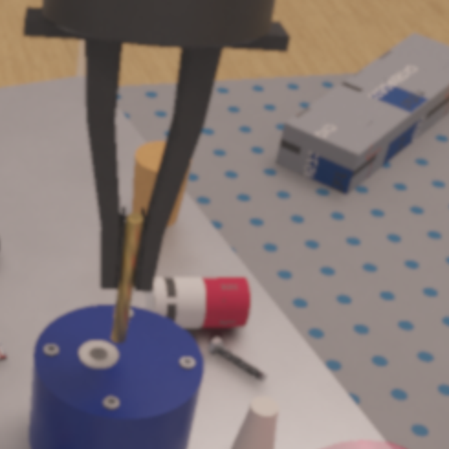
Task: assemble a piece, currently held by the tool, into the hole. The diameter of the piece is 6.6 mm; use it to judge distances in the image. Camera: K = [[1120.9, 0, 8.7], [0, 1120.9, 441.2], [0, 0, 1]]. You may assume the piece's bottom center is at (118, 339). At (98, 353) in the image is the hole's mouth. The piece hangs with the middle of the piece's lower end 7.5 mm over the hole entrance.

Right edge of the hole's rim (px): (108, 354)
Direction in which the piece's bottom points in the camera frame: [-0.03, 0.69, 0.72]
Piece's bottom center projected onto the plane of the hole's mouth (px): (116, 352)
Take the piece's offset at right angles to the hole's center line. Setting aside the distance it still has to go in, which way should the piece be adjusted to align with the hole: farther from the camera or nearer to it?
Nearer
